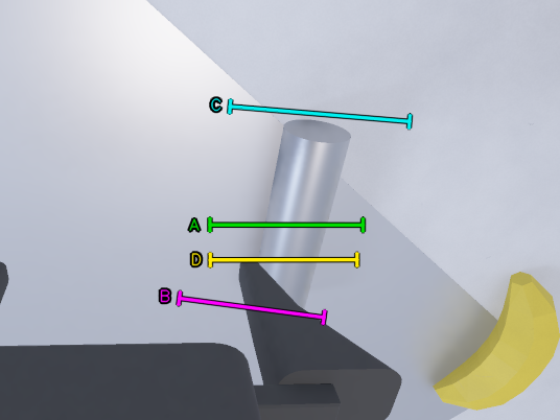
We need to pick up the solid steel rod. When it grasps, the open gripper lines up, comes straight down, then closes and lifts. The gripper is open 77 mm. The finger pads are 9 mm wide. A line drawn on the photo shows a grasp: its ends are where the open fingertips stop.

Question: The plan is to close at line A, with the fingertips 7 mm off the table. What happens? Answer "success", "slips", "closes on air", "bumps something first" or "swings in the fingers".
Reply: success
